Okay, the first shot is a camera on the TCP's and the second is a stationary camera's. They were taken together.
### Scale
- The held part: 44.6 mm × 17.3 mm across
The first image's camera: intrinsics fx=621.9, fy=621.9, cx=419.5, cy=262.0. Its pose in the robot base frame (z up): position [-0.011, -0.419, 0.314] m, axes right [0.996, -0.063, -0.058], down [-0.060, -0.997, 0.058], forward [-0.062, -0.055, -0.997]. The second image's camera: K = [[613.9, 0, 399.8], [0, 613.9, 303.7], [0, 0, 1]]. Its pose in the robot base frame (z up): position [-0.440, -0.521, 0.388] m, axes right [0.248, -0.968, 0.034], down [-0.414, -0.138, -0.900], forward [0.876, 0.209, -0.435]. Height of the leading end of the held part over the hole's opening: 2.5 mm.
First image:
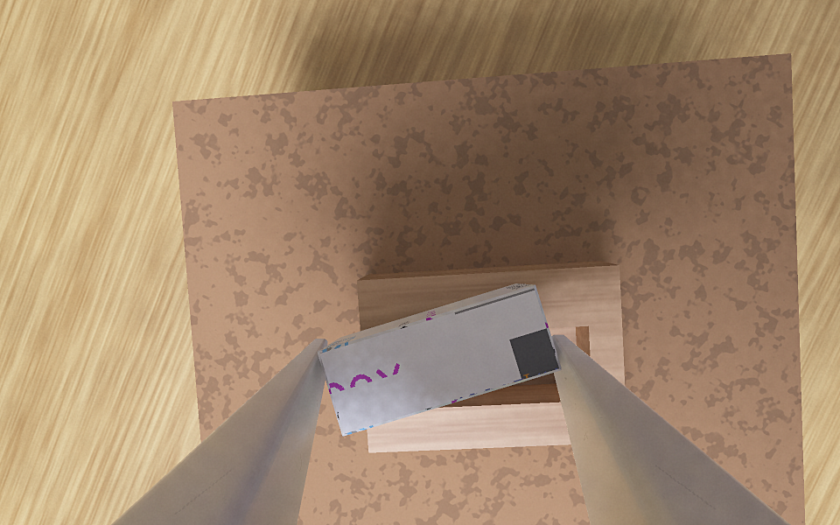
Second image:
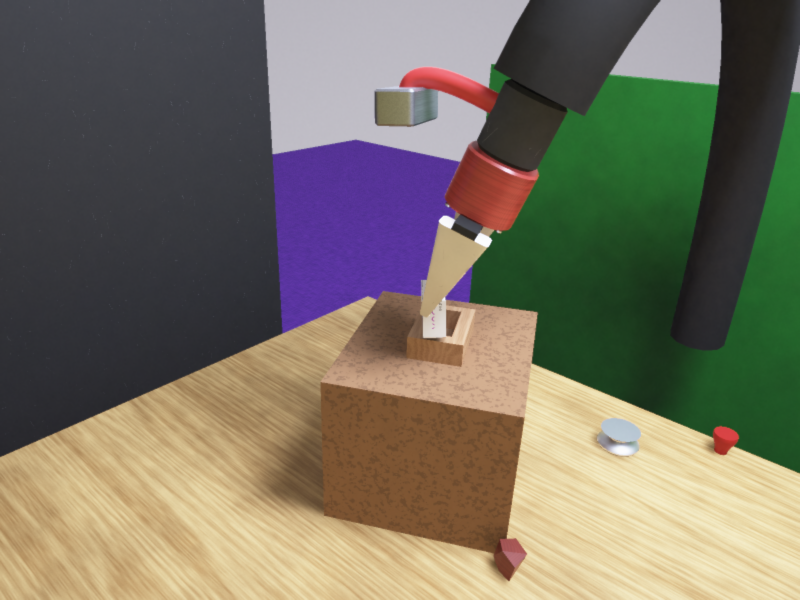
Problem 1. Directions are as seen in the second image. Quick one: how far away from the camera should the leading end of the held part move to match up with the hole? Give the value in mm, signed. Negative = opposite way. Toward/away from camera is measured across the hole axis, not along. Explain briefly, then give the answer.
The second image: leading end at (433, 325), hole at (445, 322)
The first image: leading end at (438, 344), hole at (496, 368)
Let g be the gap along the axis, d the offset away from the second image's camera, and s the offset to the right in the second image
s ≈ -9.3 mm
In the second image it looks -3.5 mm out along the axis: 0.89 g + 0.46 d = -3.5
In the first image it looks -11.9 mm across the axis (right is positive): 1.0 d - 0.05 s = -11.9
Solving: g = 2.5 mm, d = -12.4 mm
=> +12.4
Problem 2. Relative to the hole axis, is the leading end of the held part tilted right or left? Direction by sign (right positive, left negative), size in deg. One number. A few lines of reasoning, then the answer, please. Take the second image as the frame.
Leading end at (433, 325)
10 mm back along its center line: (433, 314)
If it were straight, that would be at (434, 314)
The difference has a component of 1.0 px left
At about 1.28 px/mm, that's 1.0 / 1.28 = 0.8 mm
Its tail end leans asin(0.8 / 10) = 5° that way, so its leading end points right
=> +5
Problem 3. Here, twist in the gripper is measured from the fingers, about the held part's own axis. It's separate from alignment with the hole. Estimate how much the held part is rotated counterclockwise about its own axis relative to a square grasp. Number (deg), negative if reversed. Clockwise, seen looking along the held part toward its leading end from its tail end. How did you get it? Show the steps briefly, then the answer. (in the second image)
Across its leading end, its midline runs from (423, 326) to (443, 325)
Square in the fingers, that would run from (423, 324) to (443, 326)
So it's rolled about 16° counterclockwise
=> +16
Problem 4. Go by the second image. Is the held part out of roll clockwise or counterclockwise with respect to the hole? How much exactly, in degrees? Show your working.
Across its leading end, its midline runs from (423, 326) to (443, 325)
Matched to the hole, that would run from (423, 324) to (443, 326)
So it's rolled about 14° counterclockwise
=> 14° counterclockwise
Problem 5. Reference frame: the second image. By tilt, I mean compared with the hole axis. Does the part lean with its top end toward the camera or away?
away
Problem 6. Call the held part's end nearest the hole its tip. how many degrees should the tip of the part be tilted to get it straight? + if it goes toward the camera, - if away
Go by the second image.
-3°
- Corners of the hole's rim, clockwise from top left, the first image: (401, 335), (588, 326), (592, 400), (406, 409)
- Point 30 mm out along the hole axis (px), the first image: (506, 402)
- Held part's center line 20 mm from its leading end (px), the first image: (438, 354)
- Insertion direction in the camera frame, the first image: [0.06, -0.06, 1.00]
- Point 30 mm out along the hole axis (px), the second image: (448, 288)
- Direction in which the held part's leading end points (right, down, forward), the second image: [0.04, 0.92, 0.38]
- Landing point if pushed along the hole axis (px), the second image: (433, 328)
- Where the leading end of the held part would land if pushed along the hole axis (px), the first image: (438, 342)
